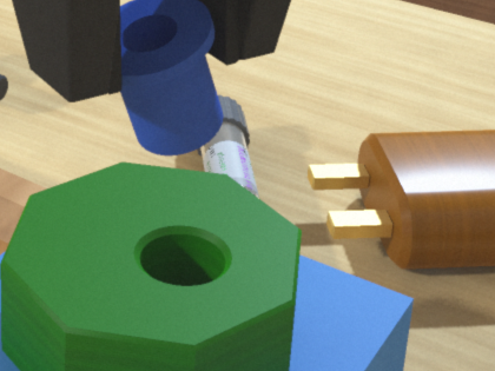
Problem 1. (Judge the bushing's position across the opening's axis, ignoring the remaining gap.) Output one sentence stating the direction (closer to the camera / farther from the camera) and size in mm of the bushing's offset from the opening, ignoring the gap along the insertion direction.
The bushing is 8 mm closer to the camera.
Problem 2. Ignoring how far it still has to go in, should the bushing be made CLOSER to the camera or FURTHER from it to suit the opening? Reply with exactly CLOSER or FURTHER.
FURTHER
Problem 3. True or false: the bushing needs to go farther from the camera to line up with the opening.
True
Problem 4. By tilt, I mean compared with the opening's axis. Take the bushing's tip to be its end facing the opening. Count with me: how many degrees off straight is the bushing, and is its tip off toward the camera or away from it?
12 degrees, away from the camera.
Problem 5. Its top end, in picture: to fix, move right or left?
right
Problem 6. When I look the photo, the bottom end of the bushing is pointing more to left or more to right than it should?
right
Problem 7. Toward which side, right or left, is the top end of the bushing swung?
left
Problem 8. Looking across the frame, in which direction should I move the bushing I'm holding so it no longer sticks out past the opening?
To the right.
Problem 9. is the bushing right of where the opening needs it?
no
